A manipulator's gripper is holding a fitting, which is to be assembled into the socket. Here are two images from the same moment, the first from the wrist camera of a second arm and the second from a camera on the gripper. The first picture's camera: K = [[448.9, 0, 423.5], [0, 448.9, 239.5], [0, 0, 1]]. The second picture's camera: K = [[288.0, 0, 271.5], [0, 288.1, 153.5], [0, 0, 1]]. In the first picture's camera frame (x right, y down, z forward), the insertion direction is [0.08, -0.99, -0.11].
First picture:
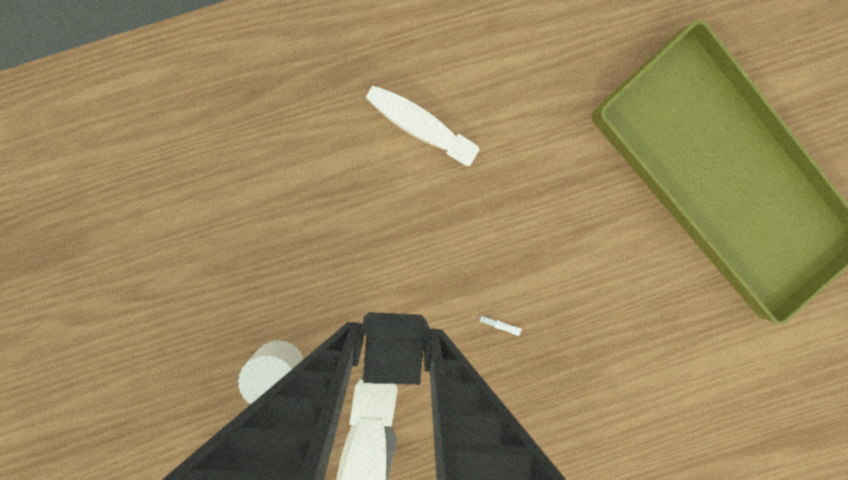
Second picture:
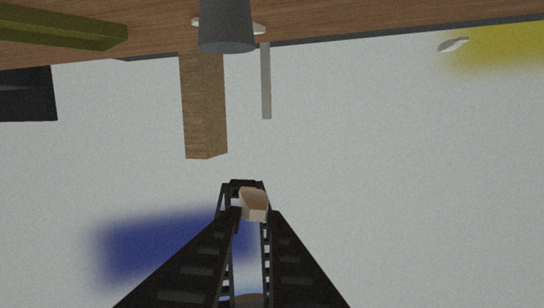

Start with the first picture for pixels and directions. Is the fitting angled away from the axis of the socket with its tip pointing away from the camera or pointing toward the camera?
Toward

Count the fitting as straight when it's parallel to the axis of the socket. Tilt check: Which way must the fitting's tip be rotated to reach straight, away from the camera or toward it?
The tip must be rotated 6° away from the camera.

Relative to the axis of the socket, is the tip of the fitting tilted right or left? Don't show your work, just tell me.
Right

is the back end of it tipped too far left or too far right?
left

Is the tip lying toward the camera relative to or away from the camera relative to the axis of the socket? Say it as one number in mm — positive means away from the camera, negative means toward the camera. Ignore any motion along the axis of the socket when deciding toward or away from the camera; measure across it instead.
3.2
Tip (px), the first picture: (377, 377)
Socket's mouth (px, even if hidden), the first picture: (391, 378)
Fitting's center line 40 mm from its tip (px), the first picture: (362, 466)
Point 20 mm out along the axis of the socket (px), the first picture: (387, 428)
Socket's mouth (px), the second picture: (241, 192)
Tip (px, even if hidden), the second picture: (248, 189)
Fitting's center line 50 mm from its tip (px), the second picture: (252, 201)
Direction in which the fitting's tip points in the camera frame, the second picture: [-0.14, -0.04, 0.99]
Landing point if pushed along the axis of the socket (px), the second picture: (248, 189)
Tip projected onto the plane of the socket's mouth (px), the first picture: (377, 374)

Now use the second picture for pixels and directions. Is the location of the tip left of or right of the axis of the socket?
Right

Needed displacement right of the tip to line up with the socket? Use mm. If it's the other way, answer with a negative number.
-5.0
